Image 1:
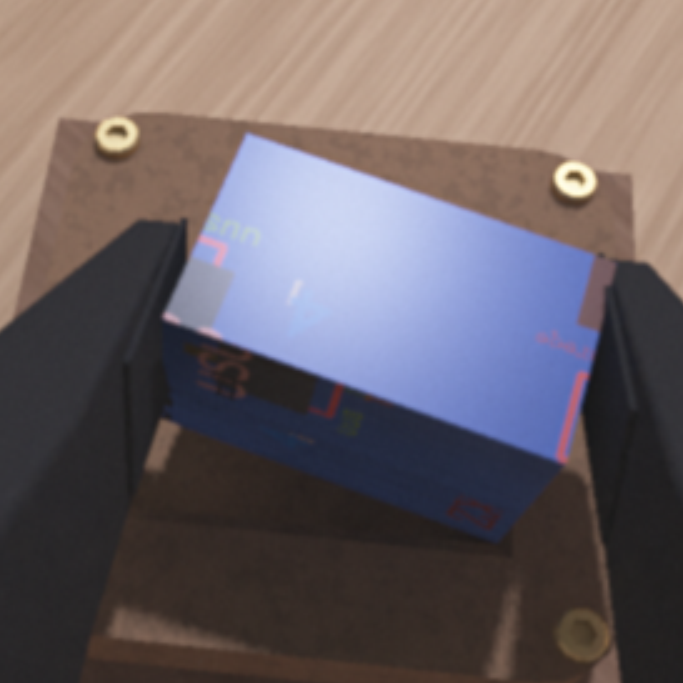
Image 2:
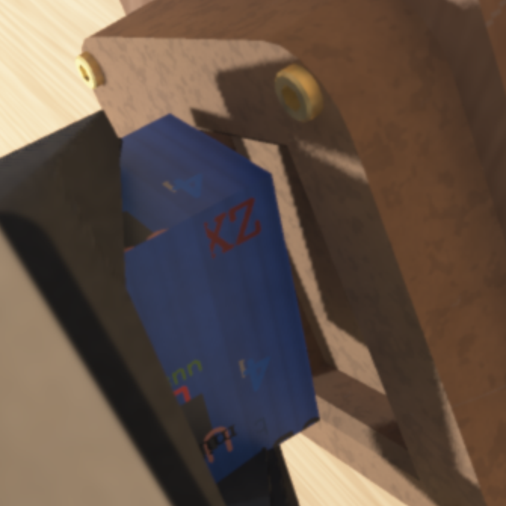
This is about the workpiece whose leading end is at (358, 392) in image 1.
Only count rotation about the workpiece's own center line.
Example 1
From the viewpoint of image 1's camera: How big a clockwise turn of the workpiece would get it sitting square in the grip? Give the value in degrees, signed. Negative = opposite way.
-13
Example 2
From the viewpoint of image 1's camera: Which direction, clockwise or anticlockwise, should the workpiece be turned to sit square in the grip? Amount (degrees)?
Anticlockwise, 13 deg
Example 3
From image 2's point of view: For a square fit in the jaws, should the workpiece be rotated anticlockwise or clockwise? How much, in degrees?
Anticlockwise, 13 deg
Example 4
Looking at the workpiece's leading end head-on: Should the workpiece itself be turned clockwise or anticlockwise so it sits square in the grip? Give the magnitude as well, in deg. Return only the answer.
Clockwise, 13 deg
